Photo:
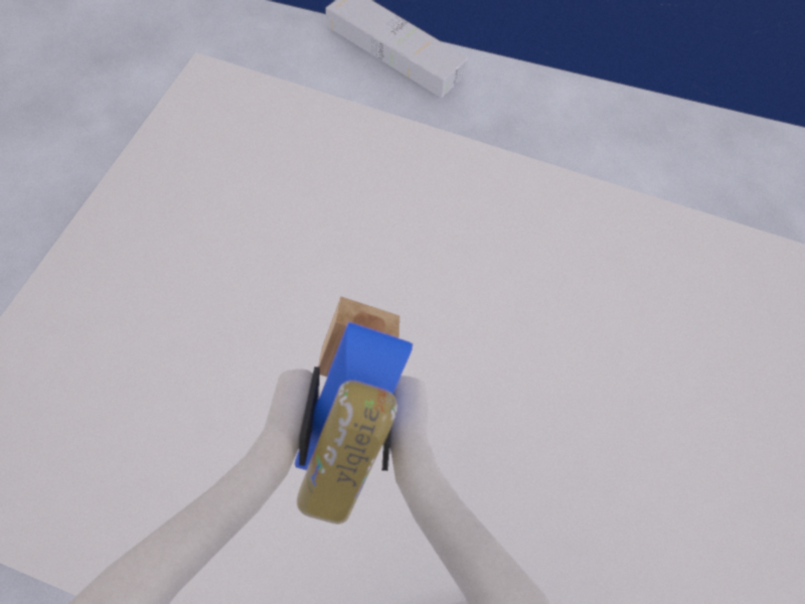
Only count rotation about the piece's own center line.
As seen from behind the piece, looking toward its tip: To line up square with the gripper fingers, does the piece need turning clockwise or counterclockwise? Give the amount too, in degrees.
counterclockwise, 16°
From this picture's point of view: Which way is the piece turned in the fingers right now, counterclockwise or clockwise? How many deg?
clockwise, 16°
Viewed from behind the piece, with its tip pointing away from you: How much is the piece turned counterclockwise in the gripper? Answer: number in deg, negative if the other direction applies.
-16
